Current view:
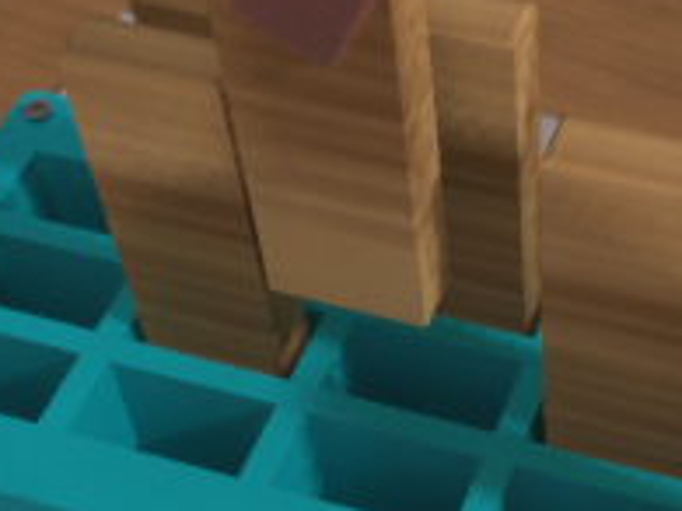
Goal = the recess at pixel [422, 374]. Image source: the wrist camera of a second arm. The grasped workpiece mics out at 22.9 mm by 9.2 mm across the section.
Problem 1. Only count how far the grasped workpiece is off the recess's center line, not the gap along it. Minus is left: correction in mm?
7 mm

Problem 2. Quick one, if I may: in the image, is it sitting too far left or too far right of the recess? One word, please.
left

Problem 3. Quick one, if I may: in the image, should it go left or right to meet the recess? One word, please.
right
